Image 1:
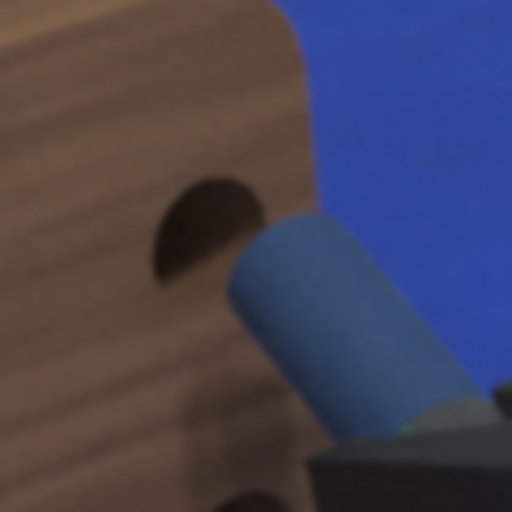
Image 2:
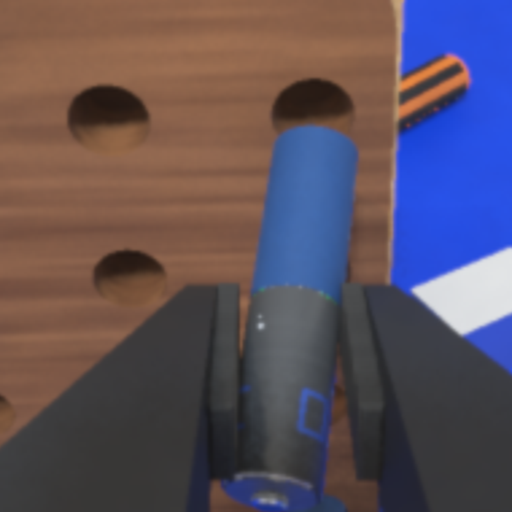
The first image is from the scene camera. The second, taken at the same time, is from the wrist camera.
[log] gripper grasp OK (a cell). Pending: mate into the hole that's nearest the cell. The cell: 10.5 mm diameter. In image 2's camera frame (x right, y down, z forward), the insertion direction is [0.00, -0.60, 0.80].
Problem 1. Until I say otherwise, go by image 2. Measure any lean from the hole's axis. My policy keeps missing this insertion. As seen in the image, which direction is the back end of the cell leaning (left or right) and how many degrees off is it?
Left, 9.3 degrees
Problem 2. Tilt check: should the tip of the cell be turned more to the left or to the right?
left
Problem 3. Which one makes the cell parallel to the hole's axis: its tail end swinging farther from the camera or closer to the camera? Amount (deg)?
Closer, 20.3°
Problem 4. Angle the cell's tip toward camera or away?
away
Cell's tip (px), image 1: (286, 266)
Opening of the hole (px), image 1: (210, 245)
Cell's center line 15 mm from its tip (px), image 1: (387, 391)
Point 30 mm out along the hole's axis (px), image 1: (462, 350)
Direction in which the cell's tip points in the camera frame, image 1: [-0.47, -0.60, 0.65]
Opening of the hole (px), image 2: (312, 115)
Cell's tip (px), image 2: (315, 150)
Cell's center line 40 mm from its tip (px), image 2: (275, 458)
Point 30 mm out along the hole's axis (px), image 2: (323, 257)
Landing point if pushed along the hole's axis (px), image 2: (312, 109)
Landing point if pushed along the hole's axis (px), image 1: (209, 234)
